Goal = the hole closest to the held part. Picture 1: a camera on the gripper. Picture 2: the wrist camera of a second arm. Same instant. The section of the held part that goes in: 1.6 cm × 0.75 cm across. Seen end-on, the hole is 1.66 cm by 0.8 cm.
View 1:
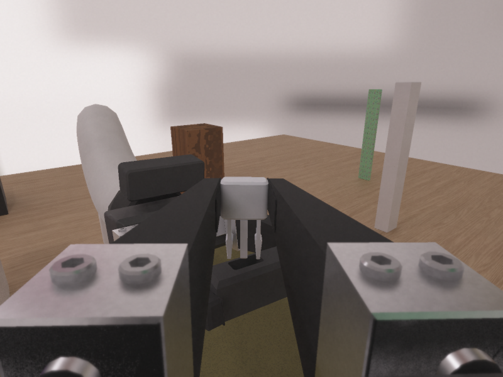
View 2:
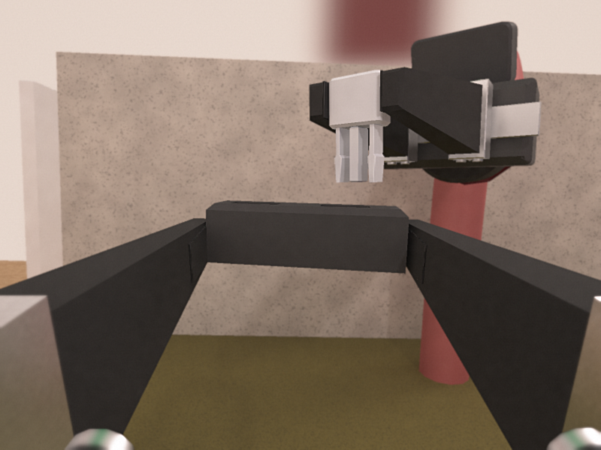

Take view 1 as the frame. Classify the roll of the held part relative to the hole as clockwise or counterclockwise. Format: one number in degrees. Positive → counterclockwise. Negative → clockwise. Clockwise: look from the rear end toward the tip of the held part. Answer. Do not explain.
-29
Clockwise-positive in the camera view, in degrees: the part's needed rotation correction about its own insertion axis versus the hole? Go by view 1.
-29°
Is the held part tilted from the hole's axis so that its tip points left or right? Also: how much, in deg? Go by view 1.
2° left
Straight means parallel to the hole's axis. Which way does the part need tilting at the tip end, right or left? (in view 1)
Right
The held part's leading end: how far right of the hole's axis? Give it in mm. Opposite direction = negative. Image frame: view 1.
-1.0
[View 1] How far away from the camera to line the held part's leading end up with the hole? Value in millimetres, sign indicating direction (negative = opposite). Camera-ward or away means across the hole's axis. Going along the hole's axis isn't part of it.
7.7
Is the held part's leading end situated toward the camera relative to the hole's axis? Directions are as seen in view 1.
yes
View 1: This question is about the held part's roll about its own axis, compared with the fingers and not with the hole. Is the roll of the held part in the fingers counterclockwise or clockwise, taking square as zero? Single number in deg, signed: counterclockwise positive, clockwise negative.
-2
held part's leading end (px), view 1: (243, 254)
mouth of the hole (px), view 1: (246, 261)
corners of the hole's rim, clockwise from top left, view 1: (227, 262), (256, 253), (264, 260), (234, 270)
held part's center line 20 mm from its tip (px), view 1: (244, 213)
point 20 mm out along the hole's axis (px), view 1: (244, 224)
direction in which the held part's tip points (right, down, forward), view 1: [-0.02, 0.96, 0.28]
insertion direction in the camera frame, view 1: [0.02, 0.95, 0.30]
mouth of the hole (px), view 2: (345, 206)
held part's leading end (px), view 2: (358, 182)
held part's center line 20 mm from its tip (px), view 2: (359, 123)
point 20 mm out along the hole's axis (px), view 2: (347, 146)
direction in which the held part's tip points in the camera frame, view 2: [0.02, 0.99, 0.13]
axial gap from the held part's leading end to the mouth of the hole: 8.1 mm
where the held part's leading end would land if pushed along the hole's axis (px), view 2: (357, 205)
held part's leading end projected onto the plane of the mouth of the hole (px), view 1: (244, 270)
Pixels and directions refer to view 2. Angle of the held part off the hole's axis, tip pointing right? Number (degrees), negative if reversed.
2
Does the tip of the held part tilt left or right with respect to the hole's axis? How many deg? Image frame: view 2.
2° right
